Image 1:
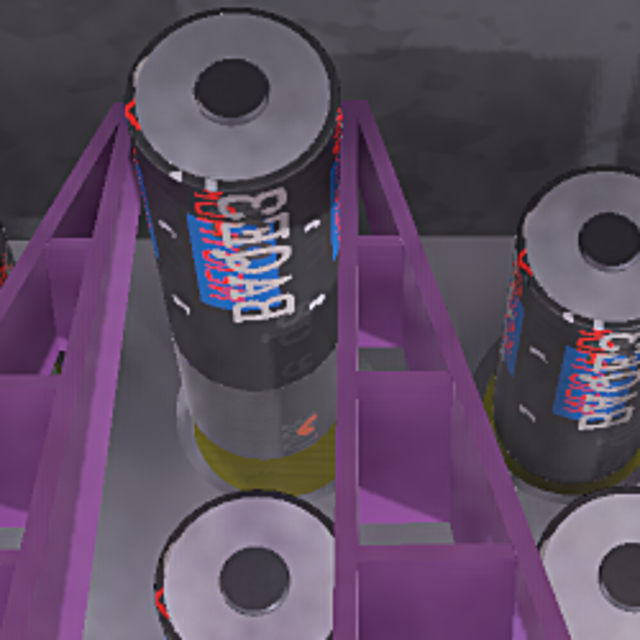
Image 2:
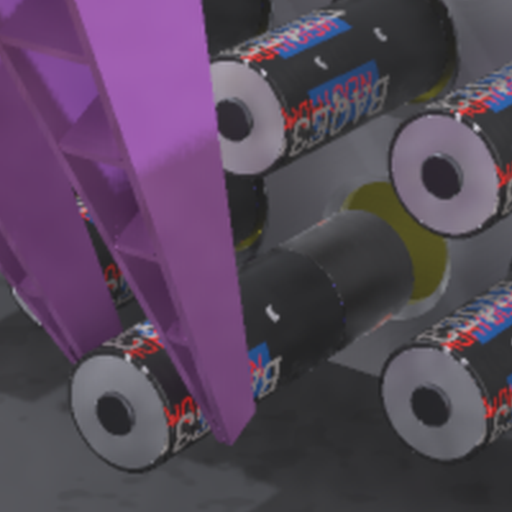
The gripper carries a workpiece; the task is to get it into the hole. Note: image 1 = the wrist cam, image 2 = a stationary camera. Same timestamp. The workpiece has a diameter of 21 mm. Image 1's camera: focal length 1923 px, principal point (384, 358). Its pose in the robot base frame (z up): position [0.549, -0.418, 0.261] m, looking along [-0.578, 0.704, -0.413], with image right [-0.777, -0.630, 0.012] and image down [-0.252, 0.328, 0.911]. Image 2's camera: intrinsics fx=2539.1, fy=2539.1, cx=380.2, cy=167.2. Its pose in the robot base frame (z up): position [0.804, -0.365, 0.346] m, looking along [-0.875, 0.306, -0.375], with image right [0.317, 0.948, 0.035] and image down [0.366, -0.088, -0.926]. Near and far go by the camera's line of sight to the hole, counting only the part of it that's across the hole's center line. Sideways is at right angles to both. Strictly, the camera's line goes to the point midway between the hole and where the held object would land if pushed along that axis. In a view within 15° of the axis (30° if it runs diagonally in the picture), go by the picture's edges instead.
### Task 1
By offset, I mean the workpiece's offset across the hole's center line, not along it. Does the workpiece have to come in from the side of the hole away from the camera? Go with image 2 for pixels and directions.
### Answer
No
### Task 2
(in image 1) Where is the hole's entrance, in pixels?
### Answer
(279, 410)
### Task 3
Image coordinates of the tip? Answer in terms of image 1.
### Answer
(265, 385)
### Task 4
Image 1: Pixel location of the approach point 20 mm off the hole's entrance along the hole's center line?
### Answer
(272, 347)
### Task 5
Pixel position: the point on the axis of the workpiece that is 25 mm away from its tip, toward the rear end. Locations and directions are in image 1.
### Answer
(256, 300)
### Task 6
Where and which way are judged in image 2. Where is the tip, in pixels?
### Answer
(365, 264)
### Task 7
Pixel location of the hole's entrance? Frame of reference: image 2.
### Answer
(384, 247)
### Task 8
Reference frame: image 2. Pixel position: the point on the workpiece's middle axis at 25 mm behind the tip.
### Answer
(284, 313)
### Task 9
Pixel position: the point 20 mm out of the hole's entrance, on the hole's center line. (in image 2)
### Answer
(322, 284)
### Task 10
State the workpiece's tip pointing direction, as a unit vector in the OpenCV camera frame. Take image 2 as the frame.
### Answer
[0.54, -0.30, 0.78]
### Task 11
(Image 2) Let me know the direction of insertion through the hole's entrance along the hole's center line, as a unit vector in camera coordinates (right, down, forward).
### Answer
[0.54, -0.30, 0.79]
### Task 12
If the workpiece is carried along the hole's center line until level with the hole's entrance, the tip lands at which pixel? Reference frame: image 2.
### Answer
(391, 249)
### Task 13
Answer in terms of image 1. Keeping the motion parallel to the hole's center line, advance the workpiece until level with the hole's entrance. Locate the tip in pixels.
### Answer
(269, 410)
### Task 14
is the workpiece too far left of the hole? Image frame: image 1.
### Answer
yes
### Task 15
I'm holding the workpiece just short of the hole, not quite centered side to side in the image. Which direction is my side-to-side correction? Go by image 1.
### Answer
Rightward.
